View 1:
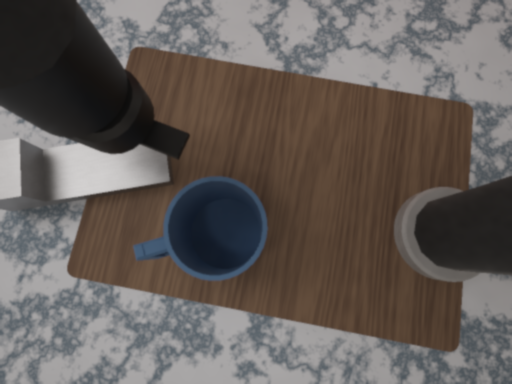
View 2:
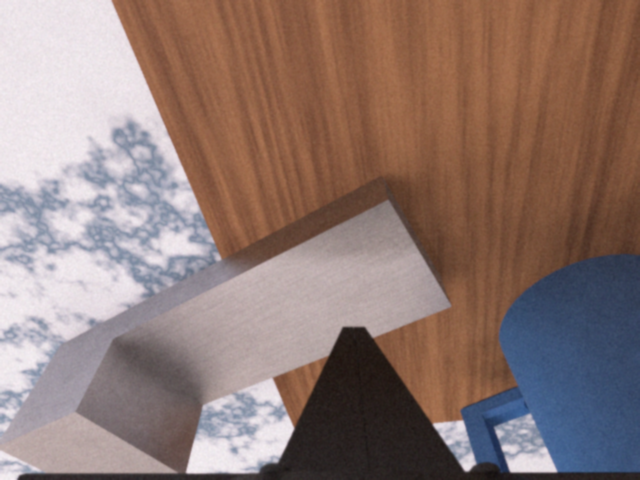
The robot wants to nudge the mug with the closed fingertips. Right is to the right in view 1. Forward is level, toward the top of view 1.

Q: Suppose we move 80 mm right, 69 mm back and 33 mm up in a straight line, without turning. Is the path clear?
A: No.
